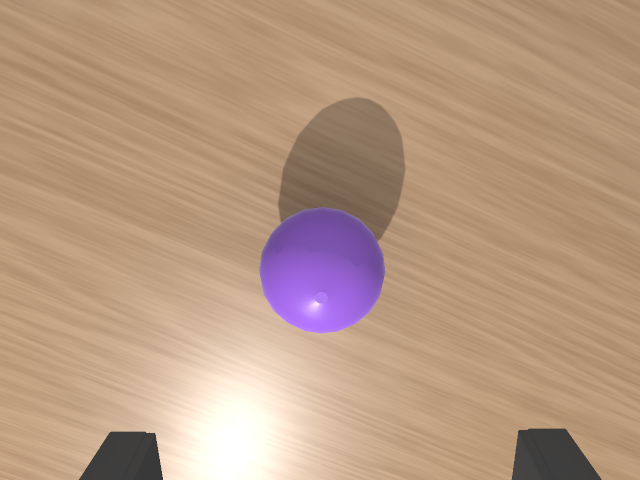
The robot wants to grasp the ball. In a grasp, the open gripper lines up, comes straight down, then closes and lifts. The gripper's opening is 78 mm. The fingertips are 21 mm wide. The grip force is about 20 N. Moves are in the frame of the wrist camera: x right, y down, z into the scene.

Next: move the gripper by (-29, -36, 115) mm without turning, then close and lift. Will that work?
No

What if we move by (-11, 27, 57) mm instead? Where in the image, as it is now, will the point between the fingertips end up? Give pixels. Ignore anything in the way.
(297, 471)

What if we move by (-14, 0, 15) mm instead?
(280, 441)
